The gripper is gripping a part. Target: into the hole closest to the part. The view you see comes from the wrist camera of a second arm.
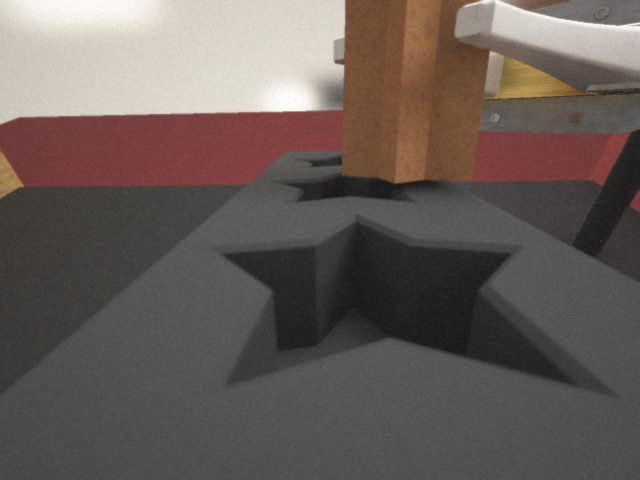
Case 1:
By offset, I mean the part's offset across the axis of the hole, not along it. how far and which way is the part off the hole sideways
16.7 mm right
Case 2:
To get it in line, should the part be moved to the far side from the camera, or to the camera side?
To the camera side, 6.2 mm.
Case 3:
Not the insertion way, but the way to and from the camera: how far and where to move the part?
6.2 mm closer to the camera
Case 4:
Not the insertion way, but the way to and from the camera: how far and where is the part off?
6.2 mm too far from the camera
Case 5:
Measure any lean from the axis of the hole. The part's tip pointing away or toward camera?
toward
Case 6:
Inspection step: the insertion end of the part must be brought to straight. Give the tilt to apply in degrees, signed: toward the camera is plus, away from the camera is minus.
-4°
